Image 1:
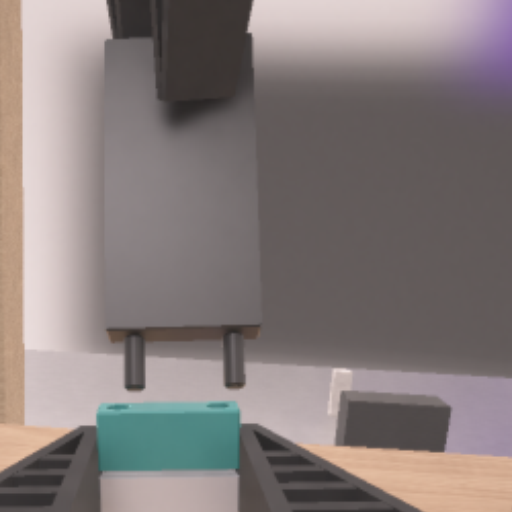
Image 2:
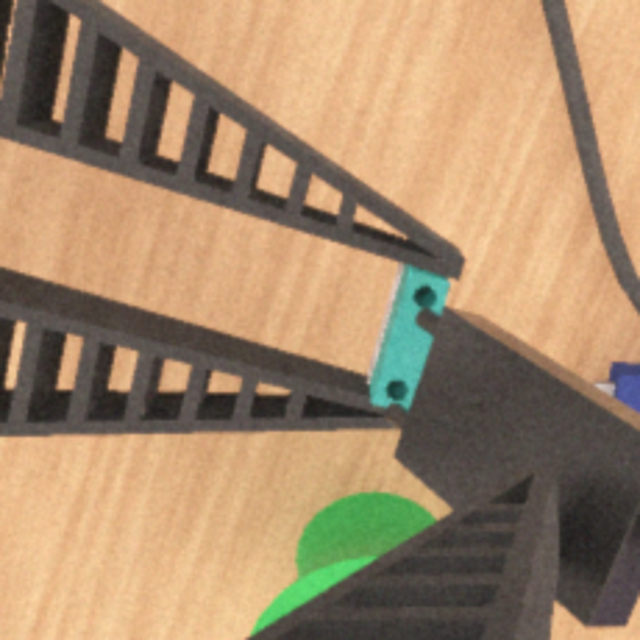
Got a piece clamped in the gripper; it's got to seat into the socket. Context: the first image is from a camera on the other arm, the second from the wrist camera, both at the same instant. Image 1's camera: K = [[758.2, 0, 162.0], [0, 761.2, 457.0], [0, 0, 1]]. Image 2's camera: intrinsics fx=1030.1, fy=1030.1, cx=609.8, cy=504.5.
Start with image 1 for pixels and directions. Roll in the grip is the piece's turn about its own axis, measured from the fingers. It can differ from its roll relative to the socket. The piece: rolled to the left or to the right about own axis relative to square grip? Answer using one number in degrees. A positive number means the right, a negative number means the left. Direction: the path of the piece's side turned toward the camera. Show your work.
Across its tip, its midline runs from x=124, y=390 to x=245, y=387
Square in the fingers, that would run from x=129, y=383 to x=236, y=394
So it's rolled about 29° to the left
=> -29
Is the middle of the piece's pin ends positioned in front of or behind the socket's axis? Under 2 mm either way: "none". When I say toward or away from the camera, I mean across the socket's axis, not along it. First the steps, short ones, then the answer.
Image 1: tip at x=184, y=389, socket at x=168, y=406
Image 2: tip at x=407, y=364, socket at x=410, y=344
Let g be the gap along the axis, d the offset away from image 1's camera, and s the offset to the right in image 1
s ≈ 3.4 mm
In image 1 it looks 3.4 mm out along the axis: 0.98 g + 0.22 d = 3.4
In image 2 it looks -1.8 mm across the axis (right is positive): 0.84 d - 0.55 s = -1.8
Solving: g = 3.5 mm, d = 0.1 mm
=> none
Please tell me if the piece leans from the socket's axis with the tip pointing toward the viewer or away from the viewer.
toward
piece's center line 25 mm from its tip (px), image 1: x=182, y=269
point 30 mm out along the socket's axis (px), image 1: x=165, y=251
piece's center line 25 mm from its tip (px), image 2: x=473, y=413
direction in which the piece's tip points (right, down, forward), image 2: [-0.61, -0.45, 0.65]
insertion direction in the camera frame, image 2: [-0.25, -0.39, 0.89]
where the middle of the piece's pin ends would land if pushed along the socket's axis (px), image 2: x=406, y=360
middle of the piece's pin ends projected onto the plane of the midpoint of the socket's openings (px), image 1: x=184, y=405
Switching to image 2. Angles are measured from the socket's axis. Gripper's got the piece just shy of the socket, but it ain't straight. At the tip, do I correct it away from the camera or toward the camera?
Away
